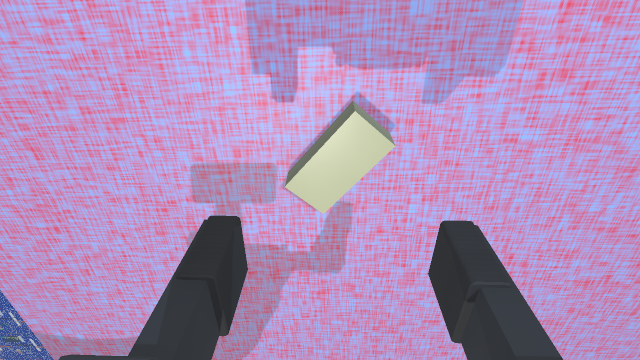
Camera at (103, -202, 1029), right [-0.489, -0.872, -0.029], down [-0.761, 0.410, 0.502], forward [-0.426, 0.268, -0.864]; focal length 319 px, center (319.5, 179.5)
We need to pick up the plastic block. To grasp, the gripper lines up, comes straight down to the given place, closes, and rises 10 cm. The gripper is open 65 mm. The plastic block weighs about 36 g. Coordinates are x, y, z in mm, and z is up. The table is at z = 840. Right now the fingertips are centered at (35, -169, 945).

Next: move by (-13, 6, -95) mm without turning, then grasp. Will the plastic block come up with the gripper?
Yes.

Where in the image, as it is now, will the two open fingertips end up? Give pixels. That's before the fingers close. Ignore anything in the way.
(285, 159) and (389, 161)

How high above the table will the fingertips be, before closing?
10 mm

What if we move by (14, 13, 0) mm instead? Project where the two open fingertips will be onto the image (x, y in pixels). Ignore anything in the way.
(190, 229) and (382, 234)

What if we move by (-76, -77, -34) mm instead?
(485, 246) and (624, 249)

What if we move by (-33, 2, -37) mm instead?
(298, 241) and (431, 244)

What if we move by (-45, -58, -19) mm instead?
(435, 237) and (597, 241)

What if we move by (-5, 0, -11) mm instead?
(258, 233) and (429, 237)

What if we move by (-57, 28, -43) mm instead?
(282, 278) and (398, 281)

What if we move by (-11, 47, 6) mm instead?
(159, 318) and (328, 323)

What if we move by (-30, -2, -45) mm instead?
(303, 223) and (432, 226)
